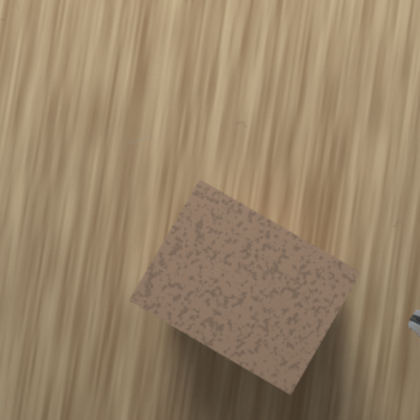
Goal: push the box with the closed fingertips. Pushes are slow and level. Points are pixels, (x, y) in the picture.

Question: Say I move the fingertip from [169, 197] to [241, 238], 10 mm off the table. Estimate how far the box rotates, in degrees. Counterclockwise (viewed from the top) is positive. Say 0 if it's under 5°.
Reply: -11
